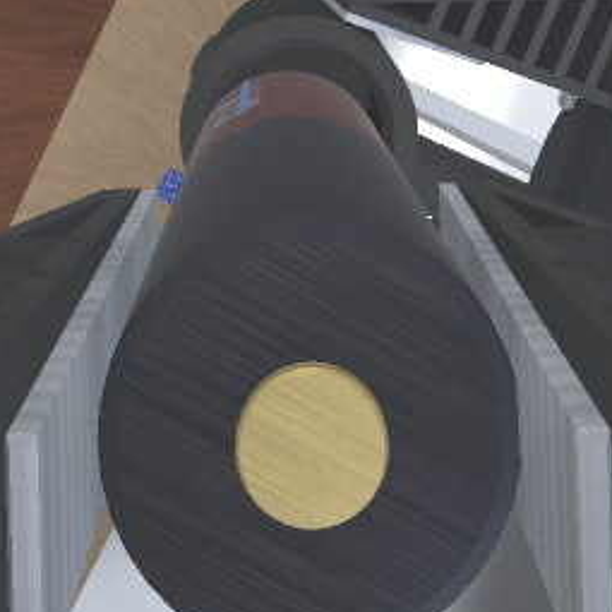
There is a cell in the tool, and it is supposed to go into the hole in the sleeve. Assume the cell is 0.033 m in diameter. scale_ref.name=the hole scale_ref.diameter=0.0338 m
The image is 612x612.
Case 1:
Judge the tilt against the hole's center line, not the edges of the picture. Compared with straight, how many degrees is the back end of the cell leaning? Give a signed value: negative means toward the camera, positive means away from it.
-5°
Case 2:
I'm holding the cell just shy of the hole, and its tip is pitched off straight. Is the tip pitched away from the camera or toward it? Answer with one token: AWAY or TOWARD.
AWAY
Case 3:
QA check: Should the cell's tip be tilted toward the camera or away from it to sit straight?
The tip should be tilted 5° toward the camera.
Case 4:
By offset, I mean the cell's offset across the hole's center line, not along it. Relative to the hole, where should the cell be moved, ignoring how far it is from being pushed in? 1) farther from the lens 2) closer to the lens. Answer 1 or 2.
2
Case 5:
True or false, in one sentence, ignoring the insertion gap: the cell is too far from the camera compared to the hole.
True, it is too far from the camera.
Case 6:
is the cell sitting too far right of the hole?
no
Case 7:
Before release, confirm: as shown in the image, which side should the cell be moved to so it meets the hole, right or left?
Right
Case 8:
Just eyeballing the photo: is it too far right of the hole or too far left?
It's too far left.
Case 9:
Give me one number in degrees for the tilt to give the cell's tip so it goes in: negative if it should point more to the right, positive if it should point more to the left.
-2°
